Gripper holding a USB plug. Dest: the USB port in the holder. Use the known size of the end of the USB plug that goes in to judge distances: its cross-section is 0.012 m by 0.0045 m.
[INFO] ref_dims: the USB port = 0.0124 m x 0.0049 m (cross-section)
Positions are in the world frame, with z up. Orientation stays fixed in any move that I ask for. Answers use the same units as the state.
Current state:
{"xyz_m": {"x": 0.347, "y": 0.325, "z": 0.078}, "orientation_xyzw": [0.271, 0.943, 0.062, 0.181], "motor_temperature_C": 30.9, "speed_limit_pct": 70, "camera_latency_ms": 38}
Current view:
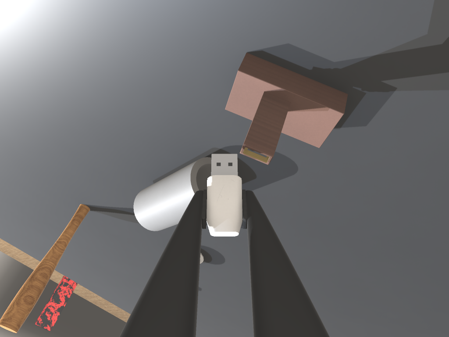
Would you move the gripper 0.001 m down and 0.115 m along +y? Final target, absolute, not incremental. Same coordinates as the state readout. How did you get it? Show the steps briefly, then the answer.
Now at {"x": 0.347, "y": 0.325, "z": 0.078}
Move by {"x": 0.000, "y": 0.115, "z": -0.001}
x: 0.347 + 0.000 = 0.347
y: 0.325 + 0.115 = 0.440
z: 0.078 - 0.001 = 0.077
Answer: {"x": 0.347, "y": 0.440, "z": 0.077}
